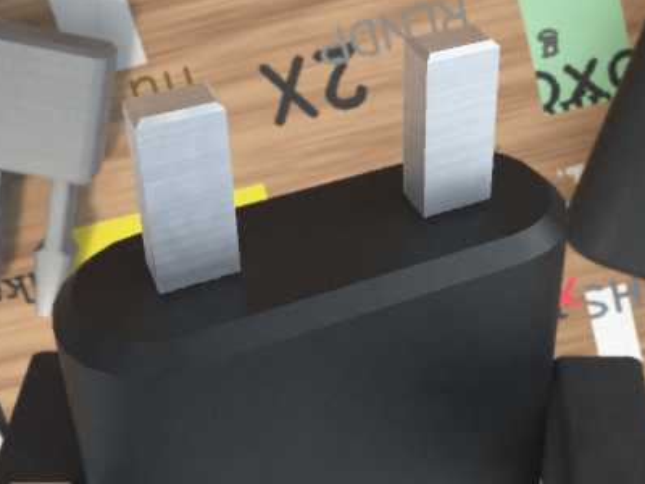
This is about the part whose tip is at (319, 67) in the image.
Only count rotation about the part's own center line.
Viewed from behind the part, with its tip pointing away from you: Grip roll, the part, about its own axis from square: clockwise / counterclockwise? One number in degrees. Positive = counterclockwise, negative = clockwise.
-26

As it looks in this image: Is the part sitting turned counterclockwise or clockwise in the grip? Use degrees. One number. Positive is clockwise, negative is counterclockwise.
-26
